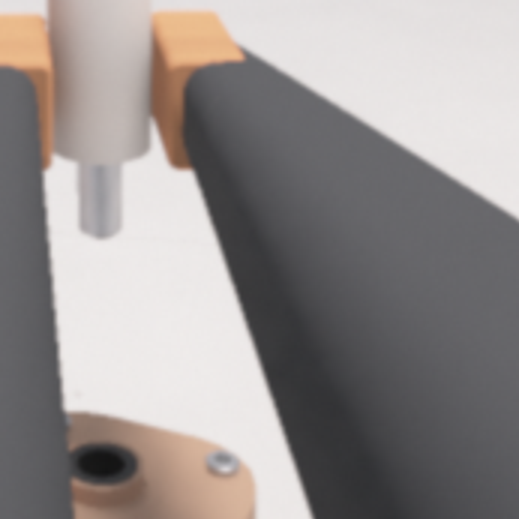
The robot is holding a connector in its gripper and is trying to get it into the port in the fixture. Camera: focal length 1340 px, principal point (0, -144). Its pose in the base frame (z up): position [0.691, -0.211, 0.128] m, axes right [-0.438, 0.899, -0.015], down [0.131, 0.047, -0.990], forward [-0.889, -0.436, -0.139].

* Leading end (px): (100, 233)
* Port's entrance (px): (100, 463)
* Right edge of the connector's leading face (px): (115, 233)
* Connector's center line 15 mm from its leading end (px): (99, 114)
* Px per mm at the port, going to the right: 8.0
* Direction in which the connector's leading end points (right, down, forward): [0.02, 0.99, 0.14]
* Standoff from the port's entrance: 30 mm
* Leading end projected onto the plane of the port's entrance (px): (101, 463)
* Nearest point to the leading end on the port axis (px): (99, 232)
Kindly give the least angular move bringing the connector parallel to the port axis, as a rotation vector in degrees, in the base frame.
[0, 0, 0]
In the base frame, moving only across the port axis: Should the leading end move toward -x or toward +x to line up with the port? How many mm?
0 mm
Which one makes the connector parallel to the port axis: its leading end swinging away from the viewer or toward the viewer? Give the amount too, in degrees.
0 degrees
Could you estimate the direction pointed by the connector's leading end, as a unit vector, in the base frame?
[0.00, 0.00, -1.00]
